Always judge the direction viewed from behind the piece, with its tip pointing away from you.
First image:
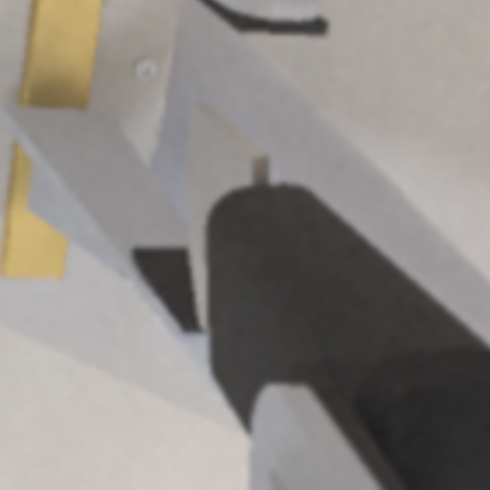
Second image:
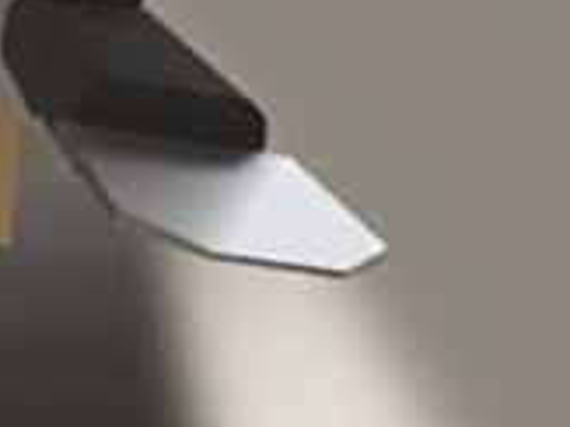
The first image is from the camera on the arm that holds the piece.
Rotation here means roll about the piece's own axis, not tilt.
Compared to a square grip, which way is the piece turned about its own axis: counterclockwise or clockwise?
Counterclockwise
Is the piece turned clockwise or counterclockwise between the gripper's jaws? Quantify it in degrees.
Counterclockwise, 6.1°
